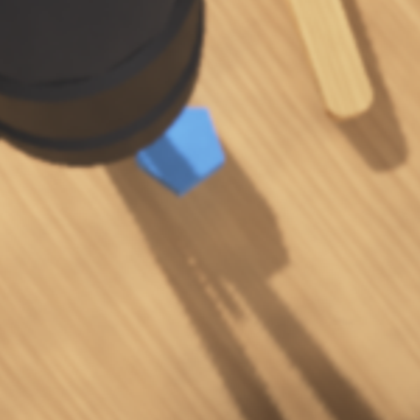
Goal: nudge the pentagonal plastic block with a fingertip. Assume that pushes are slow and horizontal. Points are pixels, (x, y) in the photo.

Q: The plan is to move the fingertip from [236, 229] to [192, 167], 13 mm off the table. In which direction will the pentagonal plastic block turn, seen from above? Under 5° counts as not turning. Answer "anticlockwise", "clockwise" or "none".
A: none
